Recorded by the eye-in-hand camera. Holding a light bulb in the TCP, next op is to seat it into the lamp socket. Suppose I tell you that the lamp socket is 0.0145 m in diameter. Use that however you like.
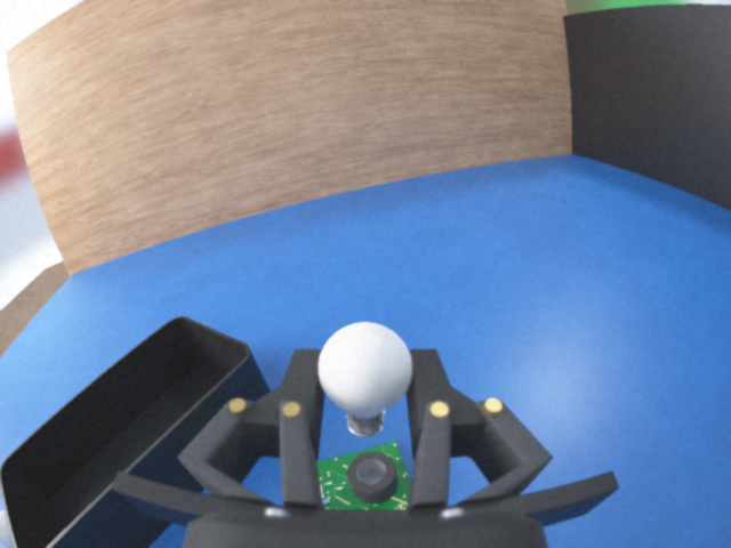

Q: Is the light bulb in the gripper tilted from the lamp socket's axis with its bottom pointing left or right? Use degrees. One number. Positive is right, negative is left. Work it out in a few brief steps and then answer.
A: Bottom at [365, 422]
30 mm back along its center line: [365, 371]
If it were straight, that would be at [350, 369]
The difference has a component of 13.6 px right
At about 3.17 px/mm, that's 13.6 / 3.17 = 4.3 mm
Its back end leans asin(4.3 / 30) = 8° that way, so its bottom points left
So: -8
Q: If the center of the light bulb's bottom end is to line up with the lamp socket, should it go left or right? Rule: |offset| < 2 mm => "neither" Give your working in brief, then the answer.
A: Bottom at [365, 422], lamp socket at [370, 471]
Gap along the axis ≈ 45.3 mm
Pushed straight in, it lands at [380, 474]
Its miss has a component of 8.3 px right
Scale that way ≈ 2.1 px/mm
Offset = 8.3 / 2.1 = 4.0 mm
So: Left
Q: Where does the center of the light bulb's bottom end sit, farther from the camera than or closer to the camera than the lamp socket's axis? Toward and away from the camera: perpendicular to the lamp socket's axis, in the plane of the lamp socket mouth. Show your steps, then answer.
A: Bottom at [365, 422], lamp socket at [370, 471]
Gap along the axis ≈ 45.3 mm
Pushed straight in, it lands at [380, 474]
Its miss has a component of 5.7 px closer to the camera
Scale that way ≈ 1.76 px/mm
Offset = 5.7 / 1.76 = 3.2 mm
So: Closer
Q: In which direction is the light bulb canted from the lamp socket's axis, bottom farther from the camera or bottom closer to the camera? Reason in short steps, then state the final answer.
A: Bottom at [365, 422]
30 mm back along its center line: [365, 371]
If it were straight, that would be at [350, 369]
The difference has a component of 5.3 px closer to the camera
At about 2.21 px/mm, that's 5.3 / 2.21 = 2.4 mm
Its back end leans asin(2.4 / 30) = 5° that way, so its bottom points farther from the camera
So: Farther
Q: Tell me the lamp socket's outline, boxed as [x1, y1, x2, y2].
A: [356, 459, 385, 484]
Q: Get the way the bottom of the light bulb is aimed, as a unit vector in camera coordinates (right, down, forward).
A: [0.00, 0.85, 0.53]
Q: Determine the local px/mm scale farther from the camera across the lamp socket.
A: 1.7
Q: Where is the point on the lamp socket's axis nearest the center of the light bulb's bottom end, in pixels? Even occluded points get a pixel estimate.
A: [353, 419]
